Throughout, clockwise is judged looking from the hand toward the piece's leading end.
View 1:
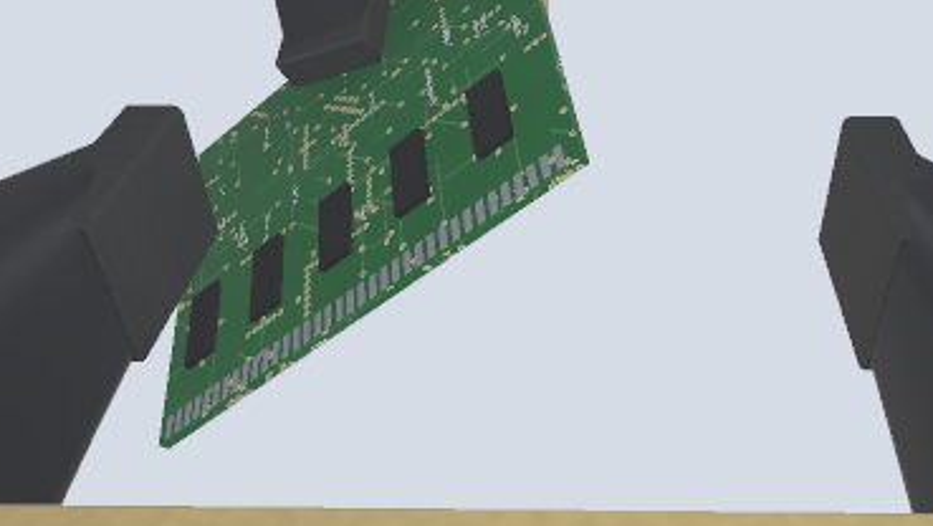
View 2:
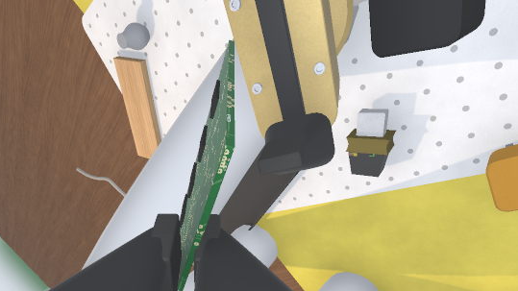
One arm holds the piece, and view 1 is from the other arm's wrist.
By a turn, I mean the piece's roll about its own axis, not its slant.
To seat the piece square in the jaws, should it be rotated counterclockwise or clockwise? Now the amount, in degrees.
16° counterclockwise

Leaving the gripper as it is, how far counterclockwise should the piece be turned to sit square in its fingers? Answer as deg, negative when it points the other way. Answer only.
16
